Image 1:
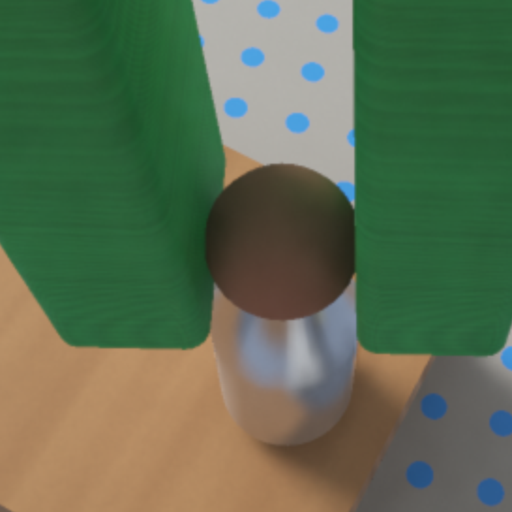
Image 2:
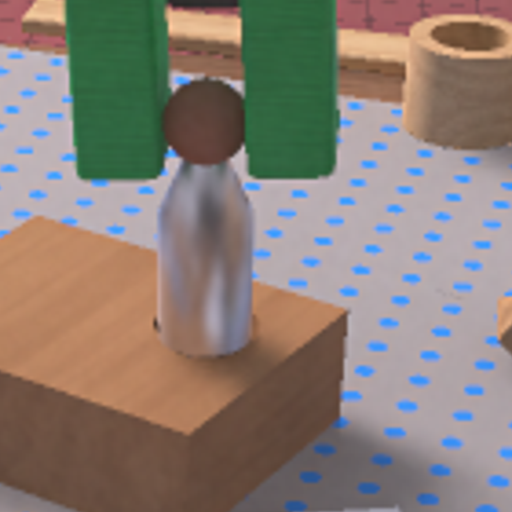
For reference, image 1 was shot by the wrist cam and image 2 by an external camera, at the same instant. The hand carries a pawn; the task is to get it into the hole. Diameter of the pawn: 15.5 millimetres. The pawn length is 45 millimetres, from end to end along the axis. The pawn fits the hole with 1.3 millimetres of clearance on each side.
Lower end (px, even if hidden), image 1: (287, 382)
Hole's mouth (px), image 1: (289, 333)
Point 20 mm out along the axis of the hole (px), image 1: (296, 264)
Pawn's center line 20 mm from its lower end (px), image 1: (285, 320)
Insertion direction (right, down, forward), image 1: [-0.11, 0.45, 0.89]
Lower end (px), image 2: (205, 336)
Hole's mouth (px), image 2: (207, 324)
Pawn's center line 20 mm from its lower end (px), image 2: (205, 227)
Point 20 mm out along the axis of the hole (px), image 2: (213, 216)
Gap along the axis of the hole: 1.2 mm
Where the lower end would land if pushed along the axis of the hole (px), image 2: (204, 343)
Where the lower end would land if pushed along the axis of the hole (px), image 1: (287, 386)

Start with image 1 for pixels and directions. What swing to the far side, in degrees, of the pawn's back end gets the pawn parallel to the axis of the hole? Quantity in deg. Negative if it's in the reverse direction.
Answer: +1

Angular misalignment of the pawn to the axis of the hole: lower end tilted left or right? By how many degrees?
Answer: 2° right

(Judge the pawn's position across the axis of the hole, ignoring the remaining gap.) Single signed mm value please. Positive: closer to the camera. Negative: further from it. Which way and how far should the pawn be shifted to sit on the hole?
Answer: -6.7

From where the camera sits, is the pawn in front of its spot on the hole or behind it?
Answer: in front
